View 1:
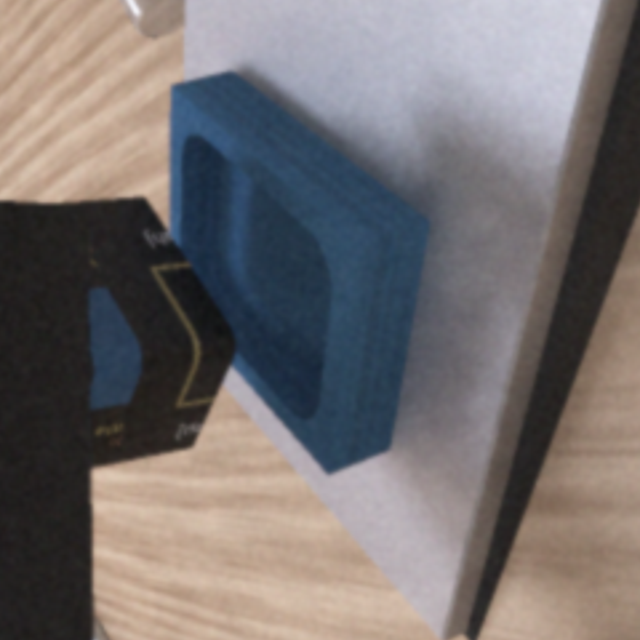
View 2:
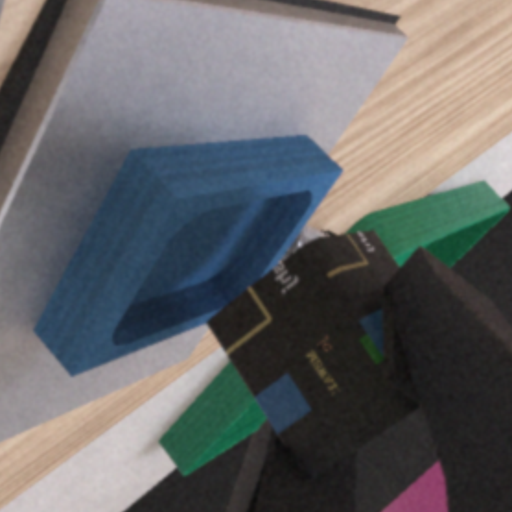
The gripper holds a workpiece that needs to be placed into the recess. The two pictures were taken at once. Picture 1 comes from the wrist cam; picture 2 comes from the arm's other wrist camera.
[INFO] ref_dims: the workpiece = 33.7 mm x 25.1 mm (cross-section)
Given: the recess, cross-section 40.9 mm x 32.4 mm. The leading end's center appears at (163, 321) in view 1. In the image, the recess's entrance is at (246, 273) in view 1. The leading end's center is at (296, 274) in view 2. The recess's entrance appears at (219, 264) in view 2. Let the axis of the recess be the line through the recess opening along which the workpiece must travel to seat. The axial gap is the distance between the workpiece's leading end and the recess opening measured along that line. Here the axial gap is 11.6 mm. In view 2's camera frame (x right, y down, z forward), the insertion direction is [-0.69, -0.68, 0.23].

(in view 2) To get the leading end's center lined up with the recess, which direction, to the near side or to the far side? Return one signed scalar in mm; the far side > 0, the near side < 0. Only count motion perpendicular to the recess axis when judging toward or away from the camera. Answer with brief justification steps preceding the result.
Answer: View 2: leading end at (296, 274), recess at (219, 264)
View 1: leading end at (163, 321), recess at (246, 273)
Let g be the gap along the axis, d the offset away from view 2's camera, and s the offset to the right in view 2
s ≈ 8.9 mm
In view 2 it looks 10.5 mm out along the axis: 0.94 g + 0.35 d - 0.01 s = 10.5
In view 1 it looks 3.0 mm across the axis (down is positive): -0.96 d + 0.27 s = 3.0
Solving: g = 11.5 mm, d = -0.6 mm
=> 0.6

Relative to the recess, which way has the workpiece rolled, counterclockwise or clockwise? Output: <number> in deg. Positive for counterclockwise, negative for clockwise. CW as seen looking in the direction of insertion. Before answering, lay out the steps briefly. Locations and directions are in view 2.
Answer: Across its leading end, its midline runs from (247, 312) to (349, 233)
Matched to the recess, that would run from (254, 310) to (343, 234)
So it's rolled about 11° clockwise
=> -11

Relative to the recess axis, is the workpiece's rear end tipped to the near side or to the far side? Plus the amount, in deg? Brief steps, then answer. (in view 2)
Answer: If it were straight, the workpiece would be seen about 74° from end-on
It's seen about 80° from end-on
Its rear end leans 80 - 74 = 6° to the far side, so its leading end points to the near side
=> far side, 6 deg

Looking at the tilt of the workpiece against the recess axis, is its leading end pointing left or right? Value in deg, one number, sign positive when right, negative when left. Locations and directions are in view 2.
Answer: 10
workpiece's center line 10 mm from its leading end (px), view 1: (105, 329)
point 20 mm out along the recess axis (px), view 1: (125, 312)
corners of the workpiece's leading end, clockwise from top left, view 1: (139, 186), (241, 342), (188, 458), (100, 303)
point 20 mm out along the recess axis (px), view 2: (293, 342)
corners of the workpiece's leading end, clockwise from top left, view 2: (198, 326), (311, 237), (379, 229), (286, 301)
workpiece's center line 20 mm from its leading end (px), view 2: (359, 366)
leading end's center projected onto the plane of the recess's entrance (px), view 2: (254, 230)
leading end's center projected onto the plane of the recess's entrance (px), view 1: (229, 299)

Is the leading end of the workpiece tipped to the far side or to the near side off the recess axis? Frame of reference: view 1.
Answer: far side

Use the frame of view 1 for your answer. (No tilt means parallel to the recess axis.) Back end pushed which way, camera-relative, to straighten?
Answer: Away from the camera.
